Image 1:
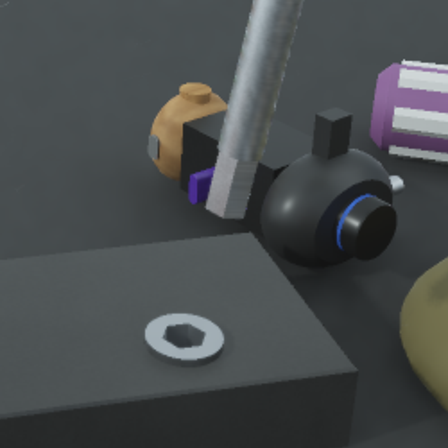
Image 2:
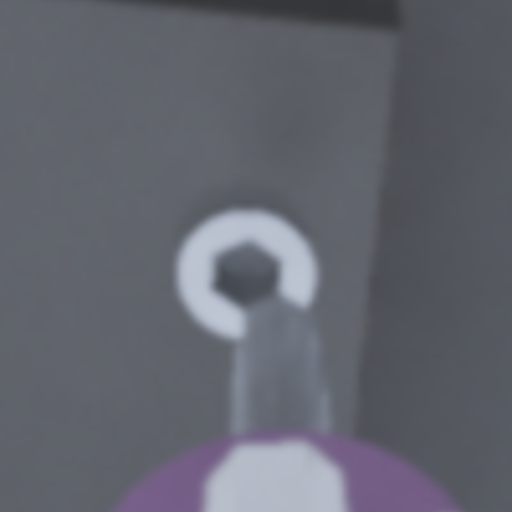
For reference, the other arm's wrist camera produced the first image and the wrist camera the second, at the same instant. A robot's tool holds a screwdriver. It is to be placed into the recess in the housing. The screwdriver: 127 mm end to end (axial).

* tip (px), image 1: [225, 210]
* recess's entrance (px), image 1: [184, 335]
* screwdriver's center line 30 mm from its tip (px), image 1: [272, 24]
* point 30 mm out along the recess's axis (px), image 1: [193, 170]
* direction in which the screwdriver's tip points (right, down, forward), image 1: [-0.15, 0.91, 0.38]
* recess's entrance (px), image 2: [246, 275]
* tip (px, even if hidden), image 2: [277, 330]
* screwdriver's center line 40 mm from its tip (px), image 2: [281, 458]
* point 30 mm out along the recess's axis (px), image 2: [234, 402]
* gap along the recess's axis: 24.1 mm
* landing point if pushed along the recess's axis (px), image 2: [283, 235]
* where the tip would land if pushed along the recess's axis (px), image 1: [215, 343]

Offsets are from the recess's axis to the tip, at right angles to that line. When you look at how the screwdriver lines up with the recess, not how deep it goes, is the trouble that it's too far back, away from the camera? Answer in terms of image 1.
No

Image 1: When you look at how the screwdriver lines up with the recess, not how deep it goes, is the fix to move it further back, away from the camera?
Yes

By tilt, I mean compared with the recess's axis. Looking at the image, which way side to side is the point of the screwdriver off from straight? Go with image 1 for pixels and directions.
Left

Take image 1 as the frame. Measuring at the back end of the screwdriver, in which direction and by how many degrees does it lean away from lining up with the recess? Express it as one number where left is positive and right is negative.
-9°

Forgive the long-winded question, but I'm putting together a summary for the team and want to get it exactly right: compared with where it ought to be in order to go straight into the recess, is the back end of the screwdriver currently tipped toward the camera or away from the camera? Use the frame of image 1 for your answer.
Away
